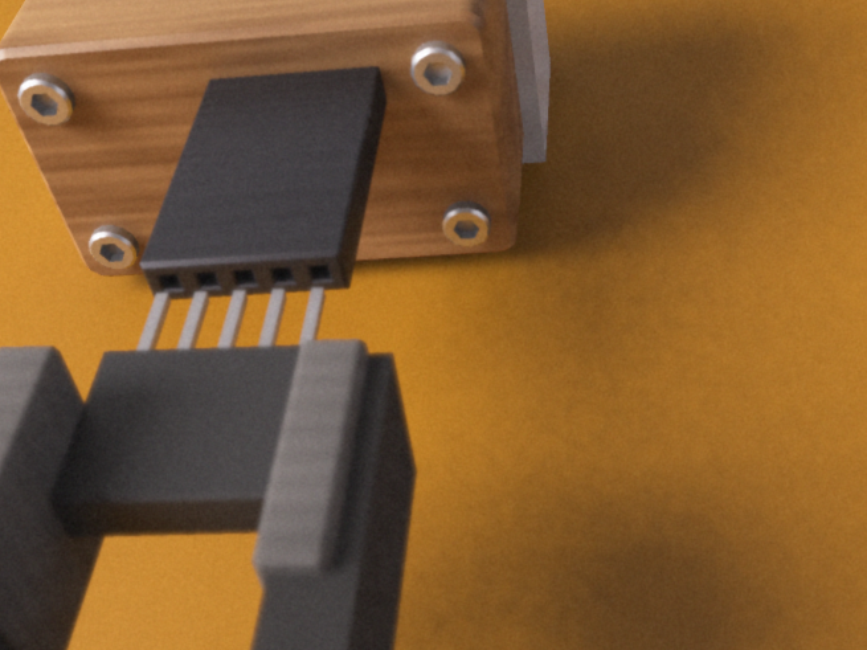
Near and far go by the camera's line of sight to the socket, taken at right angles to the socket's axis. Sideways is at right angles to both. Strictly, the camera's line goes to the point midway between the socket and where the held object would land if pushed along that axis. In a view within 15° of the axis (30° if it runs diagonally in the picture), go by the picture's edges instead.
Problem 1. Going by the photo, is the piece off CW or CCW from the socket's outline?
It's off 3° CW.
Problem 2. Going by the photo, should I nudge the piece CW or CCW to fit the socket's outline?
Nudge it 3° CCW.
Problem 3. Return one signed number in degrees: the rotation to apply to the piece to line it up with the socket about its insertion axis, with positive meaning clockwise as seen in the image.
-3
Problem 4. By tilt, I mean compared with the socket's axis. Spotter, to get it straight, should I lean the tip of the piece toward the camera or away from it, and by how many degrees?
Toward the camera, 2°
